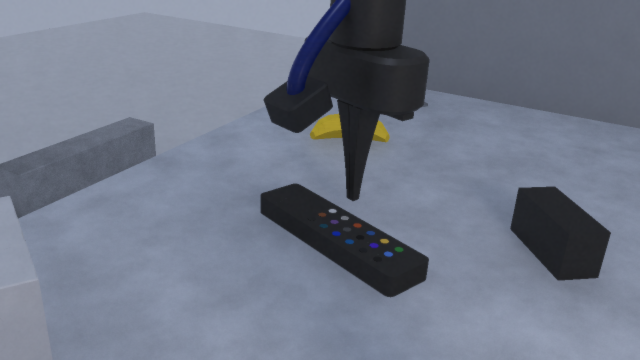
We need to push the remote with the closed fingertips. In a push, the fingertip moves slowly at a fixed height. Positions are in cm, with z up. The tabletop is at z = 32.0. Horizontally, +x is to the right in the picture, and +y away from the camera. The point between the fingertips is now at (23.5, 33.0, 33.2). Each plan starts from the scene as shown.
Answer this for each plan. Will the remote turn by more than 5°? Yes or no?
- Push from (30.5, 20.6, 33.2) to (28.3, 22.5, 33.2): No
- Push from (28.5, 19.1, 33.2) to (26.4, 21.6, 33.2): No
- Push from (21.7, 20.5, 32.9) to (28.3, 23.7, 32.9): Yes
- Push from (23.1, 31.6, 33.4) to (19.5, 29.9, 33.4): Yes
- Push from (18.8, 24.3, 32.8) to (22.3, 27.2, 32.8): No
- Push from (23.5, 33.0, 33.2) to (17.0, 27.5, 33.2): Yes
